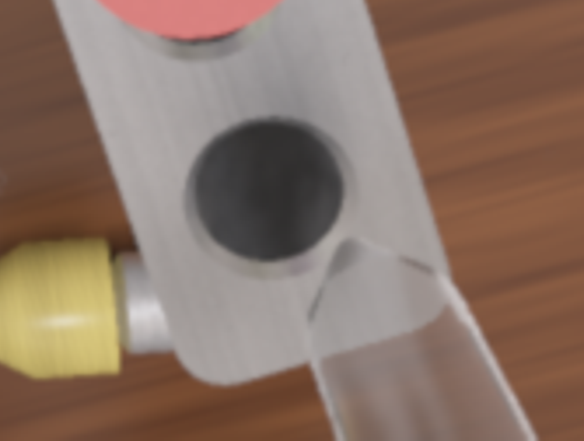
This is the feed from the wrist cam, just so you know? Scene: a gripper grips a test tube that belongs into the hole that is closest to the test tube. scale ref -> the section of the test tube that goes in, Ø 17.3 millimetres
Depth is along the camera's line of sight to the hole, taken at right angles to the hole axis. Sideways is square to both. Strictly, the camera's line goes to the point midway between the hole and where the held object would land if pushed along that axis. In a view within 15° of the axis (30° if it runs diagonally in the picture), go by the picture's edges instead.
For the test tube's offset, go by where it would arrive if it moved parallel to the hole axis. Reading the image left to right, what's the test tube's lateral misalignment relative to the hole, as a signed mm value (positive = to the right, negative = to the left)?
+6.5 mm

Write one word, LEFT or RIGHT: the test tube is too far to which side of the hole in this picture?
RIGHT

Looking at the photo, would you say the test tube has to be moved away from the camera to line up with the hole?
No
